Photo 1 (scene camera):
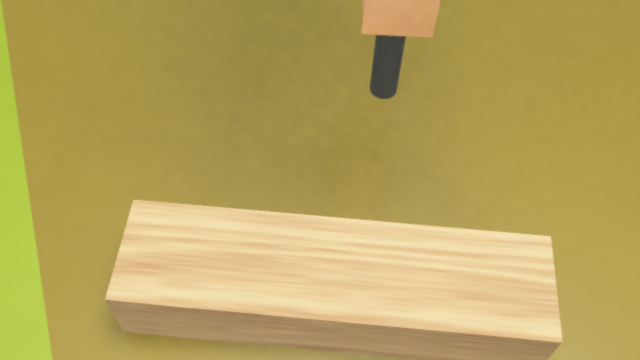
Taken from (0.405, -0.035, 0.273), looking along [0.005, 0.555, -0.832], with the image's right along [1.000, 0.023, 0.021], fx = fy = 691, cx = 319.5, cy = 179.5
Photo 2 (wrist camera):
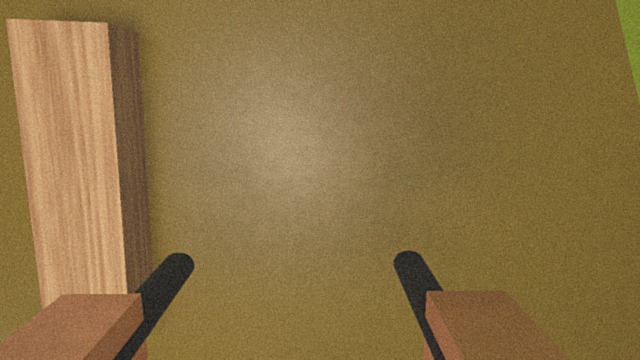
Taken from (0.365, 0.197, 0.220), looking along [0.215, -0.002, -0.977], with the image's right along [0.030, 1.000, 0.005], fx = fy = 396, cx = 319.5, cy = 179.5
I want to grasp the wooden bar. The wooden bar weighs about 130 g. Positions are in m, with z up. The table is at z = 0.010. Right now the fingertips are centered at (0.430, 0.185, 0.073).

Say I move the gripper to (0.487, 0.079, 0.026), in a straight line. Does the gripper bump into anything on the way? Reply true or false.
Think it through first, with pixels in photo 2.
Path of the gripper's tip: (294, 261) to (109, 328)
Height above the table: 0.063 m to 0.016 m
After 0.089 m, a finger hits the wooden bar at (67, 307).
Answer: true

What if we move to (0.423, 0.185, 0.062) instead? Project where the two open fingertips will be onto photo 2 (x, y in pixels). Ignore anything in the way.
(202, 236) and (387, 234)

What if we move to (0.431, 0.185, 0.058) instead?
(206, 250) and (386, 248)

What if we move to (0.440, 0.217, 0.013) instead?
(288, 231) and (429, 230)

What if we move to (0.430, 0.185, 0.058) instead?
(206, 248) and (386, 246)

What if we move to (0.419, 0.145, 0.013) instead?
(153, 200) and (298, 198)

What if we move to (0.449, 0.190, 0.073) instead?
(211, 306) and (402, 304)

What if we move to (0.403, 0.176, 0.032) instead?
(197, 174) and (359, 173)
